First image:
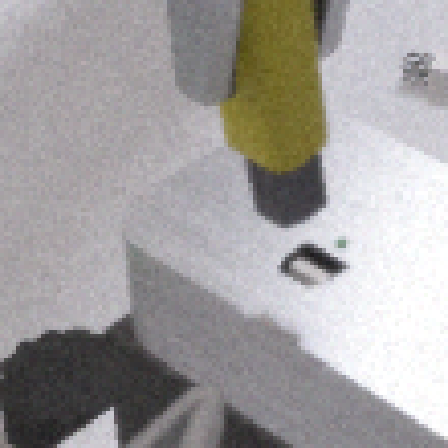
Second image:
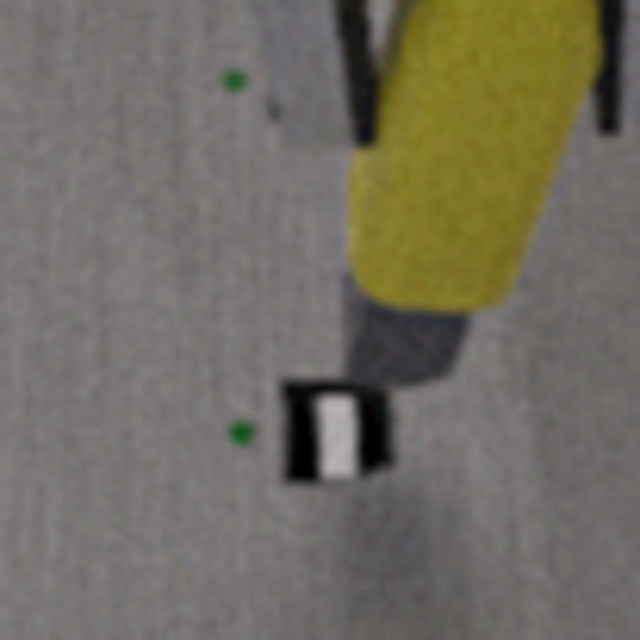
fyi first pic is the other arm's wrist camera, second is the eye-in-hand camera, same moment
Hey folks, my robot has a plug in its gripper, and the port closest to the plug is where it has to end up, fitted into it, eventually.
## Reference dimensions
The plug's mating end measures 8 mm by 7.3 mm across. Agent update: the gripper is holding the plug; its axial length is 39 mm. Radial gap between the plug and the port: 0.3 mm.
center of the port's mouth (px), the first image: (310, 266)
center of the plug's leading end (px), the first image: (288, 207)
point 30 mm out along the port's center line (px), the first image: (308, 85)
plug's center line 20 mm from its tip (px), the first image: (269, 92)
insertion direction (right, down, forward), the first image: [0.00, 0.75, 0.66]
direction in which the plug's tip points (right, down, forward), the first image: [0.10, 0.68, 0.73]
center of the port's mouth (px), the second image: (338, 430)
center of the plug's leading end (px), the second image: (395, 338)
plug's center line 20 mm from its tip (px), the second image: (454, 150)
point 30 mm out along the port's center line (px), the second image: (342, 164)
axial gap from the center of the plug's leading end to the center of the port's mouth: 12.0 mm
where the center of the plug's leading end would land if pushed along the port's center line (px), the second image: (391, 435)
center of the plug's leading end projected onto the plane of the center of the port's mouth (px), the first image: (290, 276)
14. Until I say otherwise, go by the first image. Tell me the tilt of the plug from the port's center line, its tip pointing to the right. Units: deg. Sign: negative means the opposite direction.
6
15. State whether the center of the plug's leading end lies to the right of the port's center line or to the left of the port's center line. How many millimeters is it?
left, 2.9 mm
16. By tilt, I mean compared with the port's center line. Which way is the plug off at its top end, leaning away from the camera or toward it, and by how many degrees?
Toward the camera, 6°
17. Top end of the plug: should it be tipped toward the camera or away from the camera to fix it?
away
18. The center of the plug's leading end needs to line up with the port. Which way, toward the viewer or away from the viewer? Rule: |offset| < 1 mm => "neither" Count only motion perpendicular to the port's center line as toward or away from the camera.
away
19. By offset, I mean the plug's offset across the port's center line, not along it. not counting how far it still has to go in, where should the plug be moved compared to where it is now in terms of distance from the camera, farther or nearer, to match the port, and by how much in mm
farther, 2.3 mm
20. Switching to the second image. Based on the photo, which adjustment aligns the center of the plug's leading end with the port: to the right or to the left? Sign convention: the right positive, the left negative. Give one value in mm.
-3.7
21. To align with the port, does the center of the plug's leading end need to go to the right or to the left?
left
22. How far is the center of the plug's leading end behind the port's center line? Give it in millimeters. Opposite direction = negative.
-0.3
